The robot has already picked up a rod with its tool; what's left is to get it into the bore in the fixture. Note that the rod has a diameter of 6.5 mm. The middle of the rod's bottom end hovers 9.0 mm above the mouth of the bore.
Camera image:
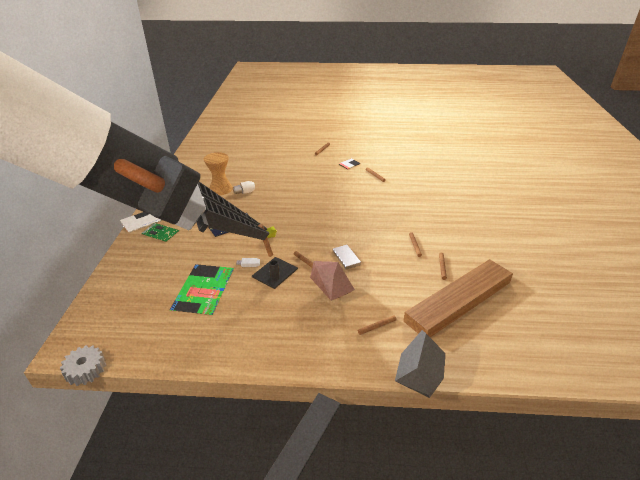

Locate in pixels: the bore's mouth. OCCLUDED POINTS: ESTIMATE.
(273, 262)
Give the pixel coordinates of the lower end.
(270, 255)
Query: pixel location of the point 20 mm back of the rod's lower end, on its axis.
(266, 243)
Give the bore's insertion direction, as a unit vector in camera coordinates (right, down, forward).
[0.01, 0.80, 0.61]
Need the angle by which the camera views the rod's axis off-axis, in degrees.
49
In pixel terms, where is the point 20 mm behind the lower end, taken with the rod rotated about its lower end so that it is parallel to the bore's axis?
(269, 242)
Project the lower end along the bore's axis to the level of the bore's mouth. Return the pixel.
(271, 260)
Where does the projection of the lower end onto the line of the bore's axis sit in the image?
(273, 257)
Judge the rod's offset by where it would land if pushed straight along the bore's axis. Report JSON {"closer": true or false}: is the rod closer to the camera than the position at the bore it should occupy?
{"closer": false}
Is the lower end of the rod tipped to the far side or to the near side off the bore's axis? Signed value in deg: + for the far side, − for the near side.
3
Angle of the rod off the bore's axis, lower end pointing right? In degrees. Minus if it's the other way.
11
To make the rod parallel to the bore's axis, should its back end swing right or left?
Right
